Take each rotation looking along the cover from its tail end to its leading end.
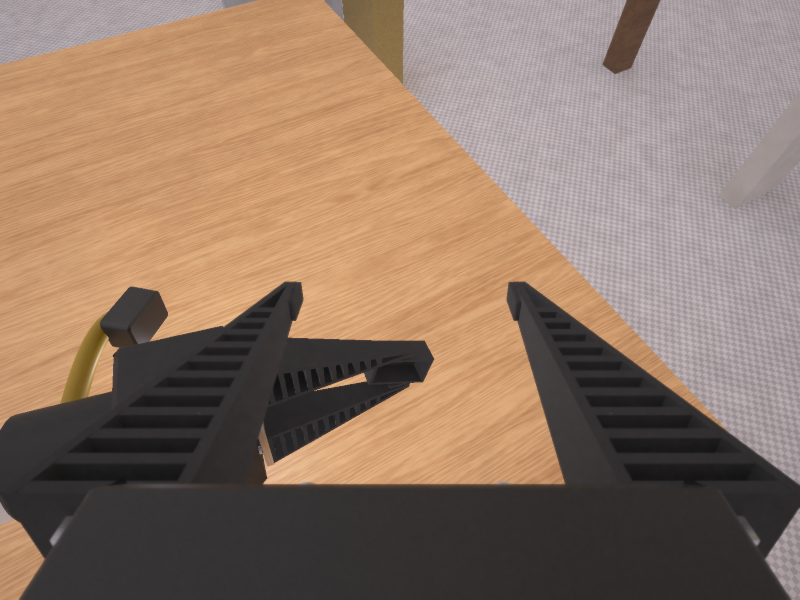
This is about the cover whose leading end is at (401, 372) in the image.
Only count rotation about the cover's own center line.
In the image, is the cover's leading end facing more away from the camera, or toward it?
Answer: Toward
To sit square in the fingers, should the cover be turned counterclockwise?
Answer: No
